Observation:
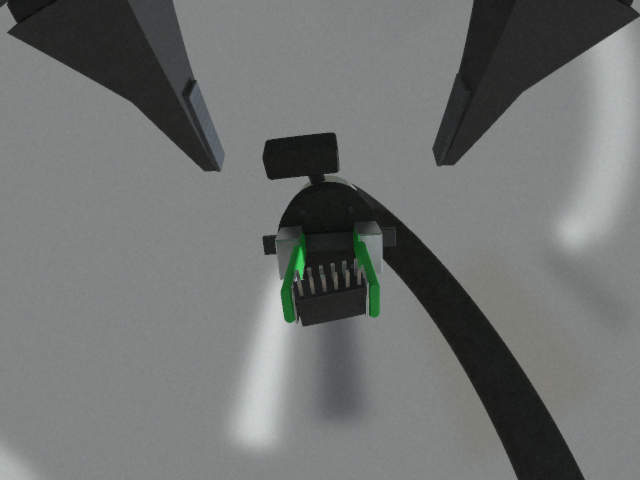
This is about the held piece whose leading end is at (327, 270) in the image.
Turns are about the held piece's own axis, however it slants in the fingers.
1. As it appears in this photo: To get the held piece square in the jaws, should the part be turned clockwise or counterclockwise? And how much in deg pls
Clockwise, 9 degrees
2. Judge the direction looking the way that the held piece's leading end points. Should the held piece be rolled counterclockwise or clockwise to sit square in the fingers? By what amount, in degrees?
Counterclockwise, 9 degrees
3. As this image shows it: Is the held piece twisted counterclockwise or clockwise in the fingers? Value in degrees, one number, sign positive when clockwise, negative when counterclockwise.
-9
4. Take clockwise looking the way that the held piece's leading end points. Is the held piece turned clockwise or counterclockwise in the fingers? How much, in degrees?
Clockwise, 9 degrees
